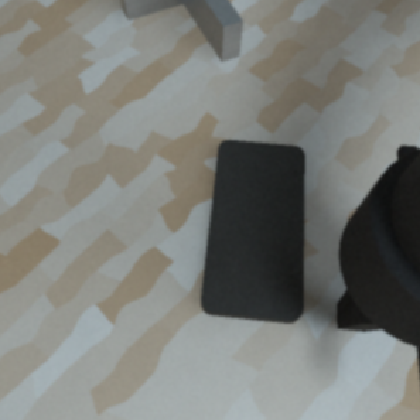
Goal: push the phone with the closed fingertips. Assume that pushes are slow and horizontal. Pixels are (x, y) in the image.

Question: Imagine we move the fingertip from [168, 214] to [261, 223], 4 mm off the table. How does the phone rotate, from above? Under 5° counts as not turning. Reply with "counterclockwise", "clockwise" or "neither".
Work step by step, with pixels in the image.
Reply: In the image, it goes mostly right.
The center of mass is at [256, 223].
The push's line passes through the center of mass.
Pushing right, through the center of mass, slides it with almost no turn.
Answer: neither
